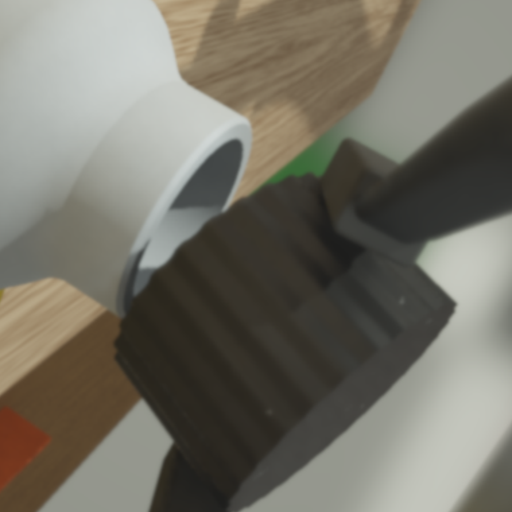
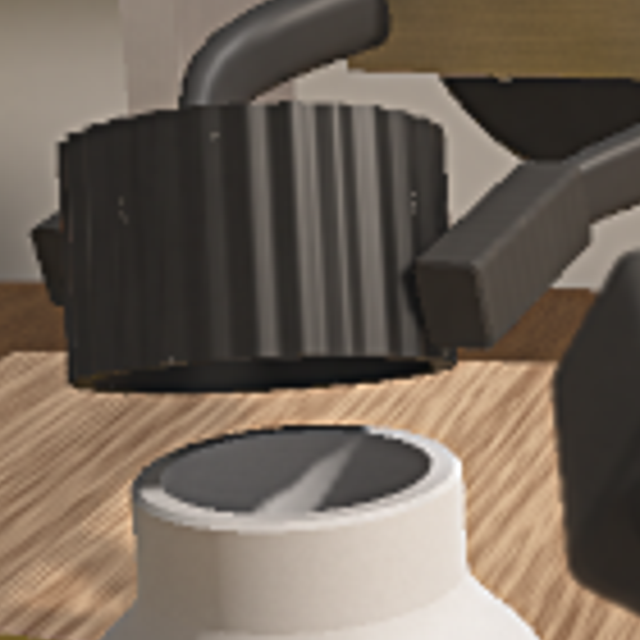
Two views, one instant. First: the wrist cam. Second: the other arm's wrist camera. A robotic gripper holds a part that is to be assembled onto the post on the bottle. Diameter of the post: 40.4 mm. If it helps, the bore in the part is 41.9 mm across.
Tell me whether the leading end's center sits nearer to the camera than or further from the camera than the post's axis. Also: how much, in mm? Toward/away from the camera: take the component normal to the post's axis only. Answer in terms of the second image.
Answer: Further, 3.3 mm
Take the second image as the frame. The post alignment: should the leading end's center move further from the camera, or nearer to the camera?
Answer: Nearer
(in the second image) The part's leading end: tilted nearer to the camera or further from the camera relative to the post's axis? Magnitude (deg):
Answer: Nearer, 20.3 deg
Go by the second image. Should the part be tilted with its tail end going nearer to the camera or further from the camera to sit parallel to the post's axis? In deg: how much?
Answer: Nearer, 20.3 deg
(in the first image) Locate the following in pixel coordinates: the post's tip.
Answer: [192, 222]
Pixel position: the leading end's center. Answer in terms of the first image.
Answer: [232, 278]
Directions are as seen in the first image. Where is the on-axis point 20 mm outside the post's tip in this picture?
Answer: [290, 282]
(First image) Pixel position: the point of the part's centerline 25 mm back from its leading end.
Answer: [330, 390]
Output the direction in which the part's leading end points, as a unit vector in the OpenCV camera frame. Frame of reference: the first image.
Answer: [-0.63, -0.67, 0.39]
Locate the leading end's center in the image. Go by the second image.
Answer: [264, 376]
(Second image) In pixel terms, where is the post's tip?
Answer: [296, 470]
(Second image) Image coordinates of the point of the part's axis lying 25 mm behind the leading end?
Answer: [253, 173]
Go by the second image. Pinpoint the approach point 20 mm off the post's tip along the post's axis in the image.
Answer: [285, 310]
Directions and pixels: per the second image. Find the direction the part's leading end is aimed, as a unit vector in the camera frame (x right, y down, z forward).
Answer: [0.06, 0.99, -0.09]
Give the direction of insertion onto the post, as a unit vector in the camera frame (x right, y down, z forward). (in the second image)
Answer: [0.04, 0.96, 0.26]
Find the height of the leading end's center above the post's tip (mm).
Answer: 11.2 mm
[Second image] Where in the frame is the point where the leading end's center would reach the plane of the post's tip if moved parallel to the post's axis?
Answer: [270, 463]
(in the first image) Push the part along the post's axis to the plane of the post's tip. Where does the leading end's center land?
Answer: [178, 244]
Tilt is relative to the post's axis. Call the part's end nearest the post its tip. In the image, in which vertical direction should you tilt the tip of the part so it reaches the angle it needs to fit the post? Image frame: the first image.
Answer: Down
